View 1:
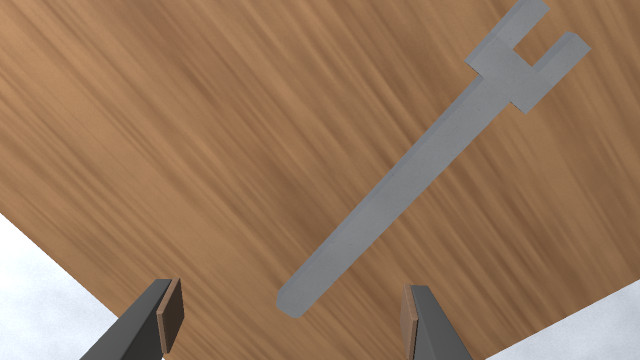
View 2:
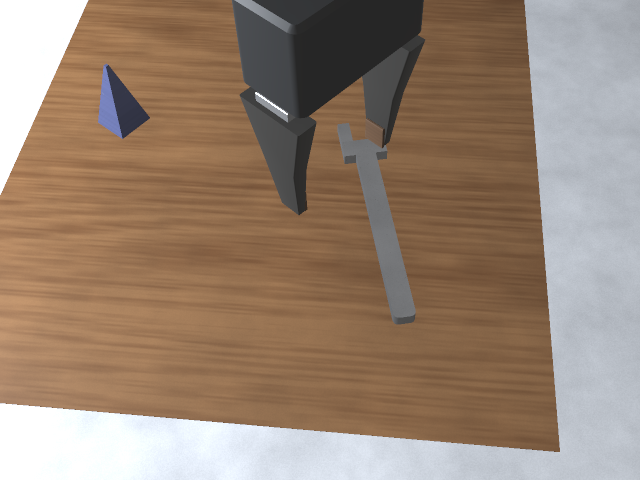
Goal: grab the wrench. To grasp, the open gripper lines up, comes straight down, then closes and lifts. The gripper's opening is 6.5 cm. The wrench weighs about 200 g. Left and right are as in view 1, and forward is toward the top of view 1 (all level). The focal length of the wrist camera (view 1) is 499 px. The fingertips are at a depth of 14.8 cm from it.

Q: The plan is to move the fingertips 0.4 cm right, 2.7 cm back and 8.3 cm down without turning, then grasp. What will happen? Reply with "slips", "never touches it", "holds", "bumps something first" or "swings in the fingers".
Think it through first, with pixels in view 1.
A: Open fingertips: (245, 237) and (383, 240)
Their height above the table: 0.5 cm
Way in: clear.
The fingers overlap it by 0.4 cm from their tips.
Width at the pads: 3.3 cm
Once gripped, the pads press on it head-on.
Weight: about 200 g
Center of mass: (417, 169), 4.6 cm horizontally from the middle of where it's gripped
The pads can hold that.
Answer: holds
